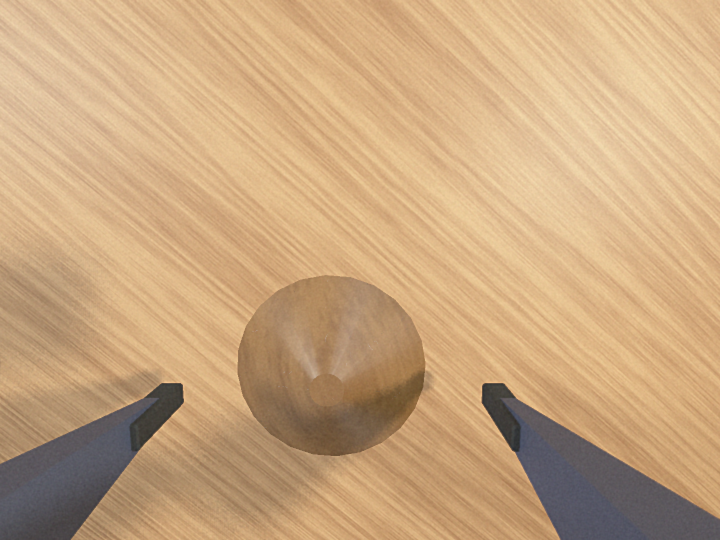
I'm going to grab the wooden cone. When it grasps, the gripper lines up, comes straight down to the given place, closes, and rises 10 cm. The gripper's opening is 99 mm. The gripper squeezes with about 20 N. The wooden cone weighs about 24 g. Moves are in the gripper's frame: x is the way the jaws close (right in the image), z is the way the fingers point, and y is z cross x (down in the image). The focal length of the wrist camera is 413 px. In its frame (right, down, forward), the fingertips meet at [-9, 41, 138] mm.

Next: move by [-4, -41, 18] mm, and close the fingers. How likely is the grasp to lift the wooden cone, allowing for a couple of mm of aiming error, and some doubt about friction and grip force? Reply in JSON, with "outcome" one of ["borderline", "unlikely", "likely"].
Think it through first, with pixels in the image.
Open fingertips: [187, 264] and [459, 263]
Their height above the table: 14 mm
Way in: clear.
Between the pads: nothing. They close 26 mm to the side of it.
Answer: {"outcome": "unlikely"}

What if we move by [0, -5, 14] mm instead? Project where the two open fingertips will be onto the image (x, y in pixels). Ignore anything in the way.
[199, 363] and [470, 363]
